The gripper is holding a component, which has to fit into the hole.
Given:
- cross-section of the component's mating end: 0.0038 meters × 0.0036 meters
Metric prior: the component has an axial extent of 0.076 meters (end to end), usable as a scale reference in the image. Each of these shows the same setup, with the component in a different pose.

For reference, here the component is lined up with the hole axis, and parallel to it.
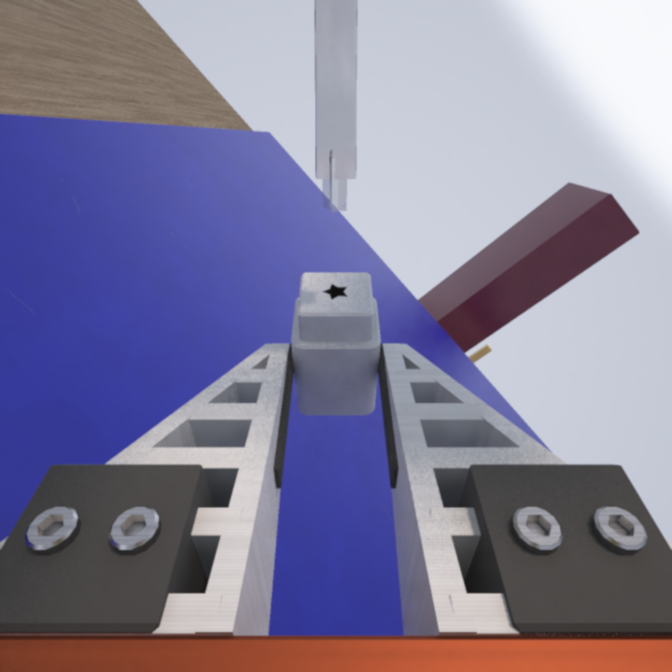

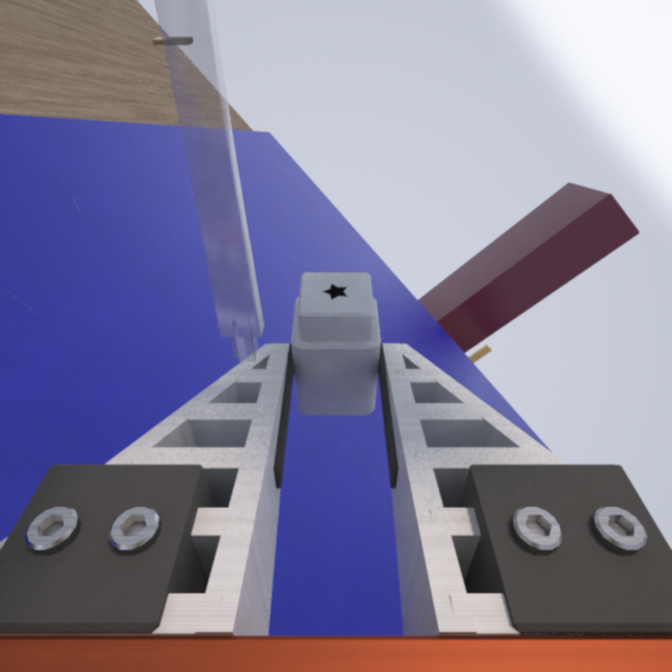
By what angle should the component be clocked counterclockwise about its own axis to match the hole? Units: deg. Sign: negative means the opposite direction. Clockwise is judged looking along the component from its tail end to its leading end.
2
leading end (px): [246, 356]
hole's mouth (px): [336, 291]
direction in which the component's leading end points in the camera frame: [0.00, 0.76, 0.65]

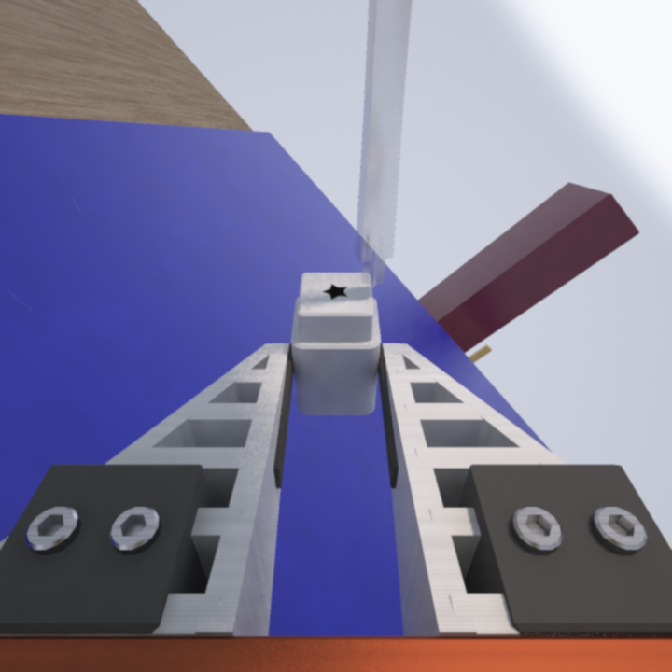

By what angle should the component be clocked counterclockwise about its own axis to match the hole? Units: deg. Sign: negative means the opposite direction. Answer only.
-17

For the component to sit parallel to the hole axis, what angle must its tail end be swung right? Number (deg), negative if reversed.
0
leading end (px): [372, 281]
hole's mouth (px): [336, 291]
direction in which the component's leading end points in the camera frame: [0.00, 0.74, 0.67]

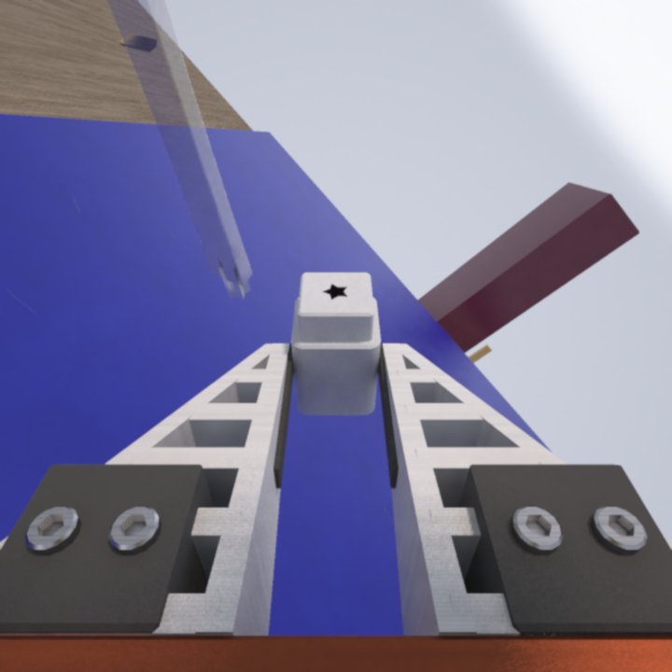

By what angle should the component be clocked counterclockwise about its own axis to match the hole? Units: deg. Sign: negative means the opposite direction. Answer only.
24

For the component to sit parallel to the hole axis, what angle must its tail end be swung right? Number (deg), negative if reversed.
3
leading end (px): [239, 292]
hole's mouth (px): [336, 291]
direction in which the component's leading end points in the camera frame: [0.02, 0.50, 0.86]

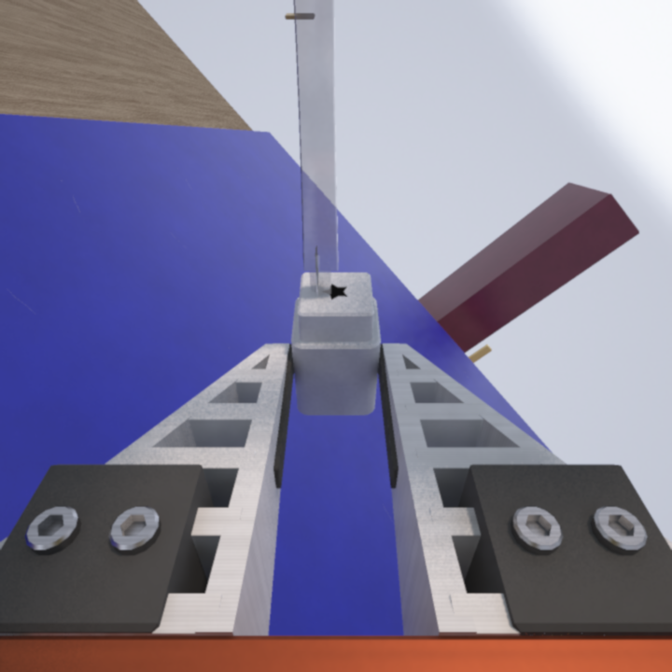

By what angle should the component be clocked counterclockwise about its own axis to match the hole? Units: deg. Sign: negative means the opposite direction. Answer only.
0

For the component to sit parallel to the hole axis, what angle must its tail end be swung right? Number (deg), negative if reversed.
0
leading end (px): [321, 290]
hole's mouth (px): [336, 291]
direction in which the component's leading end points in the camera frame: [0.00, 0.74, 0.67]

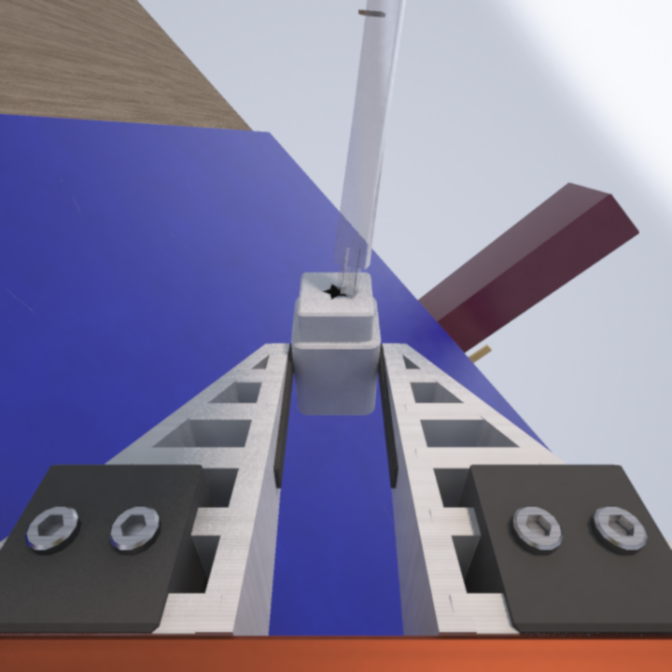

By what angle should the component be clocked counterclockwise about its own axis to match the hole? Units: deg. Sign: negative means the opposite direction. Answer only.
21

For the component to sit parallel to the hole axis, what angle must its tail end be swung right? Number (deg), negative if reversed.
-6
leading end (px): [347, 290]
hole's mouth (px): [336, 291]
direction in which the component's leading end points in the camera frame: [-0.11, 0.86, 0.49]

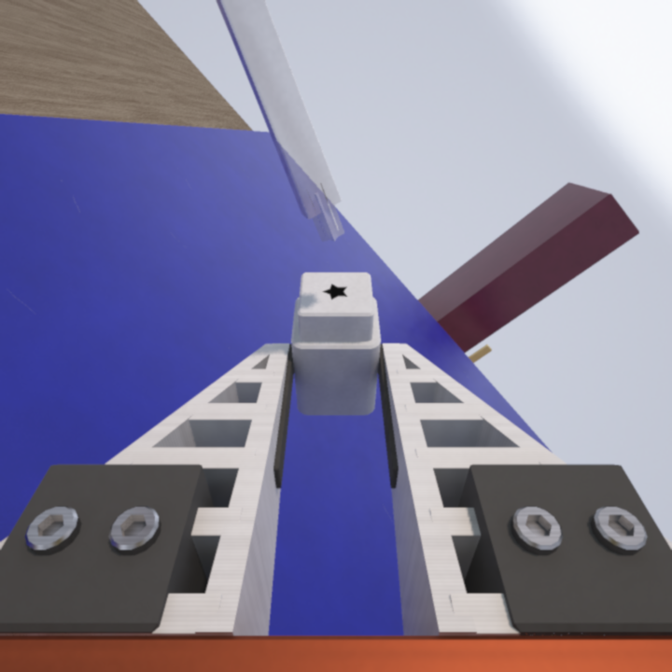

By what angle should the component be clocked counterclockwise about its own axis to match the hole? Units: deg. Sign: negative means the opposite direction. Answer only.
-27

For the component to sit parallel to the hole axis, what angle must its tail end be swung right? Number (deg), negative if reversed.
19
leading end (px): [332, 235]
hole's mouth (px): [336, 291]
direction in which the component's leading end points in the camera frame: [0.32, 0.69, 0.64]

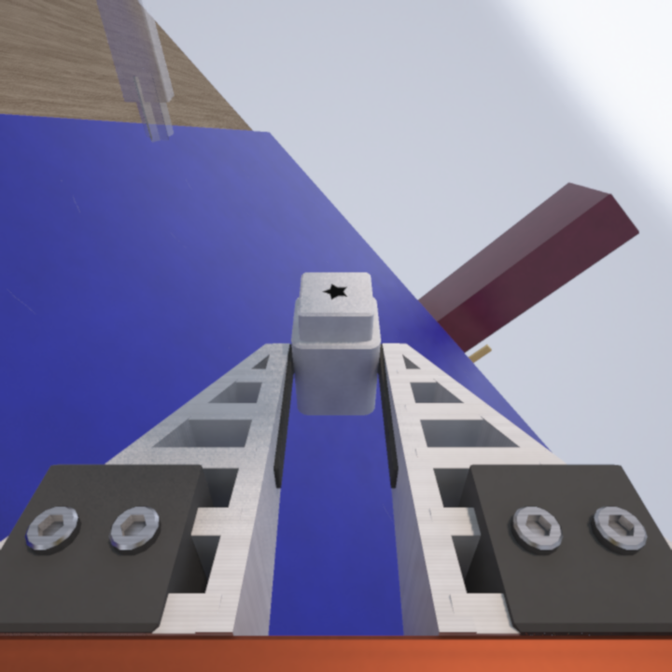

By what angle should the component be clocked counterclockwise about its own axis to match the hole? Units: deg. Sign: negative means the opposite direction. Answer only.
2
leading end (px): [160, 137]
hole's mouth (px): [336, 291]
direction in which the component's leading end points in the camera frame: [0.00, 0.70, 0.72]
